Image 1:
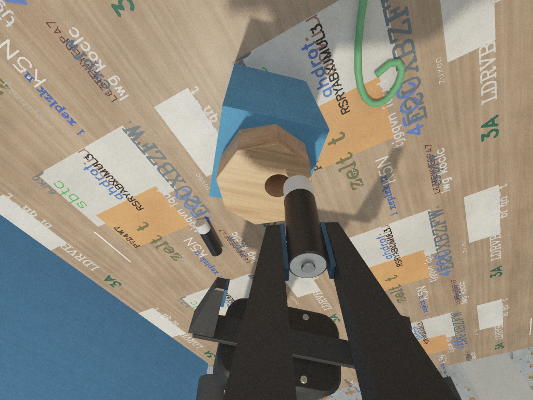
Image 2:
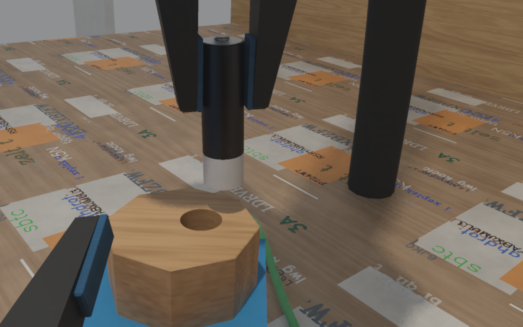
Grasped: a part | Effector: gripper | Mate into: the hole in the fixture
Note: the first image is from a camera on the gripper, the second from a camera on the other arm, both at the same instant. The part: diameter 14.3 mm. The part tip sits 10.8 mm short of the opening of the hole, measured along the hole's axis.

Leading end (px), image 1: (297, 187)
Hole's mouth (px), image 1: (278, 186)
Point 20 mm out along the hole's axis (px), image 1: (280, 209)
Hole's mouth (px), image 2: (201, 219)
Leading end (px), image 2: (223, 181)
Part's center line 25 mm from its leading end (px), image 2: (222, 115)
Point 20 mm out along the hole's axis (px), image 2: (201, 167)
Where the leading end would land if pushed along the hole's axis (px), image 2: (222, 208)
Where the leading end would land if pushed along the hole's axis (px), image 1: (295, 175)

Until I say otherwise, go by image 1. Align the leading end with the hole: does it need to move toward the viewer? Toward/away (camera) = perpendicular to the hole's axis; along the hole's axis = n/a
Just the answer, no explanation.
No

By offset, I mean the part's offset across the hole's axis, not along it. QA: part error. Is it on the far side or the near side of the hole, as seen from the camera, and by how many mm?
Near side, 5 mm

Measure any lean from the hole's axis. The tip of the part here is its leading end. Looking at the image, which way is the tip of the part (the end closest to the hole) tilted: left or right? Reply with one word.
right

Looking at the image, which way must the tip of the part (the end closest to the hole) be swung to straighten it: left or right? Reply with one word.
left

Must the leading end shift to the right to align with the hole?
No

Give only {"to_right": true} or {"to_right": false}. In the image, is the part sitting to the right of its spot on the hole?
{"to_right": true}
